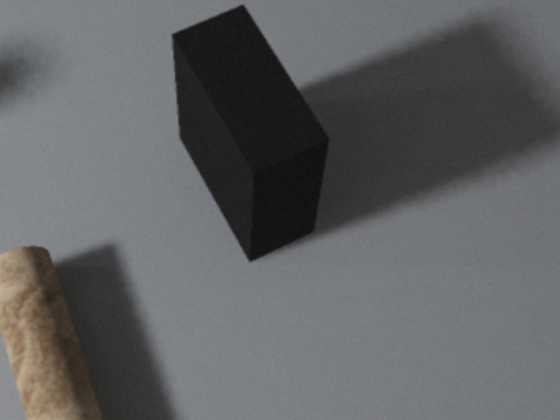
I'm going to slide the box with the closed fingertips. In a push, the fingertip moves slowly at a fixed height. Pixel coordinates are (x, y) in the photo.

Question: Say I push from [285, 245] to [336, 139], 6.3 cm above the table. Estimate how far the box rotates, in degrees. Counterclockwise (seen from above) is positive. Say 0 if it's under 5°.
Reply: 38

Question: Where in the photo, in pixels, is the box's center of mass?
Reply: [246, 138]

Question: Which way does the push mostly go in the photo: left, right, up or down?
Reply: up
